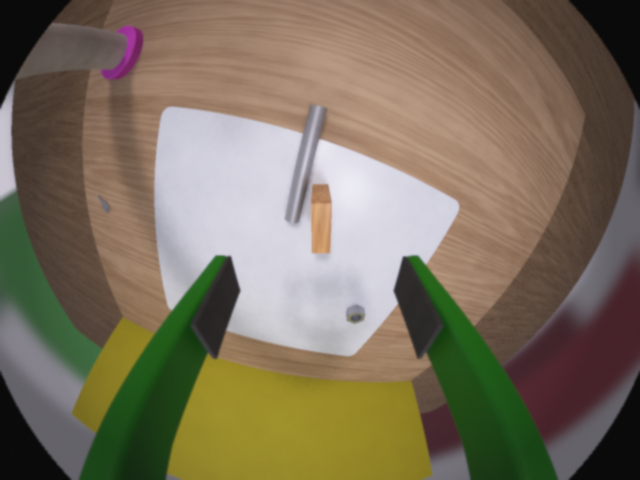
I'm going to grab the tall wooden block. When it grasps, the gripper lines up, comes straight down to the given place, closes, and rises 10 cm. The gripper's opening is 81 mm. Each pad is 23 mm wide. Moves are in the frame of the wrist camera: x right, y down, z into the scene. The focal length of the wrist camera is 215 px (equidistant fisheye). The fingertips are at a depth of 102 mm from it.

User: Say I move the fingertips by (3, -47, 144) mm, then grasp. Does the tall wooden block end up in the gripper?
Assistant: Yes

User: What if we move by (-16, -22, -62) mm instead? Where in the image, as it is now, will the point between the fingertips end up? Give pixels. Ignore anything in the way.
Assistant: (231, 214)

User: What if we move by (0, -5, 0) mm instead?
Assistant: (316, 265)

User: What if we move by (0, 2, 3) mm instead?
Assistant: (317, 279)

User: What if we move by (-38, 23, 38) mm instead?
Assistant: (262, 298)

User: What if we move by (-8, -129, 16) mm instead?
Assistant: (306, 77)

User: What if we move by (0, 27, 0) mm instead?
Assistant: (317, 327)

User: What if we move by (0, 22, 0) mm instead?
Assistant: (317, 319)

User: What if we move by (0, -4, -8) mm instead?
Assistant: (316, 269)
